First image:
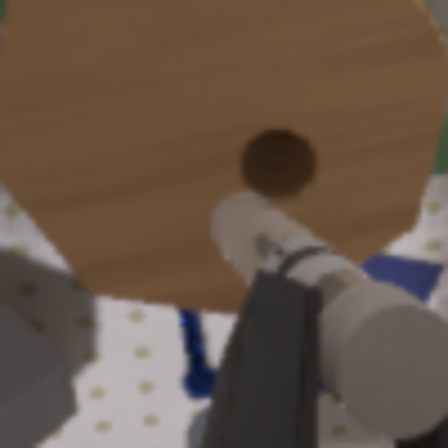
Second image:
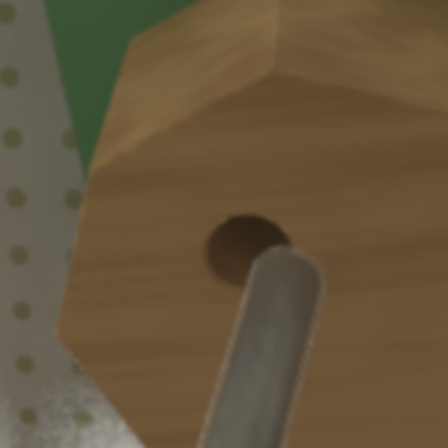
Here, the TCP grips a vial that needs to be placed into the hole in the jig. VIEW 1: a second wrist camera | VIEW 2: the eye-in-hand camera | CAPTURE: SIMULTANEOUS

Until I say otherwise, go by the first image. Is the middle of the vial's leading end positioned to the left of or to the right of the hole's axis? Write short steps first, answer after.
Tip at (242, 224), hole at (278, 166)
Gap along the axis ≈ 11.6 mm
Pushed straight in, it lands at (241, 194)
Its miss has a component of 39.3 px to the left
Scale that way ≈ 6.04 px/mm
Offset = 39.3 / 6.04 = 6.5 mm
Answer: Left

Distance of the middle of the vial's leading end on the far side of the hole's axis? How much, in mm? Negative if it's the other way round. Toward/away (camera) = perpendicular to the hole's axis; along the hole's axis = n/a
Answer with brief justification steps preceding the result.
The first image: tip at (242, 224), hole at (278, 166)
The second image: tip at (291, 270), hole at (248, 254)
Let g be the gap along the axis, d the offset away from the first image's camera, and s the offset to the right in the first image
s ≈ -6.5 mm
In the first image it looks 8.5 mm out along the axis: 0.4 g + 0.92 d + 0.03 s = 8.5
In the second image it looks 1.7 mm out along the axis: 0.52 g - 0.85 d + 0.08 s = 1.7
Solving: g = 11.5 mm, d = 4.4 mm
Answer: 4.4

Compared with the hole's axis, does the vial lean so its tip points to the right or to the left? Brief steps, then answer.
Tip at (242, 224)
50 mm back along its center line: (315, 291)
If it were straight, that would be at (251, 407)
The difference has a component of 73.2 px to the right
At about 8.27 px/mm, that's 73.2 / 8.27 = 8.9 mm
Its rear end leans asin(8.9 / 50) = 10° that way, so its tip points to the left
Answer: Left

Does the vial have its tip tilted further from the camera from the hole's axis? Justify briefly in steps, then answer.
Tip at (242, 224)
50 mm back along its center line: (315, 291)
If it were straight, that would be at (251, 407)
The difference has a component of 96.6 px nearer to the camera
At about 7.28 px/mm, that's 96.6 / 7.28 = 13.3 mm
Its rear end leans asin(13.3 / 50) = 15° that way, so its tip points further from the camera
Answer: Yes
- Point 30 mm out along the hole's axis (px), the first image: (287, 249)
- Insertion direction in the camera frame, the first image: [-0.11, -0.28, 0.95]
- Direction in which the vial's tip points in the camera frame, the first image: [-0.26, 0.00, 0.97]
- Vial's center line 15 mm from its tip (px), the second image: (268, 353)
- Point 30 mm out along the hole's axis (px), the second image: (237, 374)
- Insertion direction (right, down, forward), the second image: [0.11, -0.59, 0.80]
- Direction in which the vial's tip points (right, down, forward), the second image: [0.26, -0.77, 0.58]
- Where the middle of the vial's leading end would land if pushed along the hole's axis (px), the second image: (293, 228)

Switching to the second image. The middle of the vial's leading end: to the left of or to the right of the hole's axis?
Right

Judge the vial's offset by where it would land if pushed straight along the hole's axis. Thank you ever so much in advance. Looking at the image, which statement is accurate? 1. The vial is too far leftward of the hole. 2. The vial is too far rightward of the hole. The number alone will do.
2
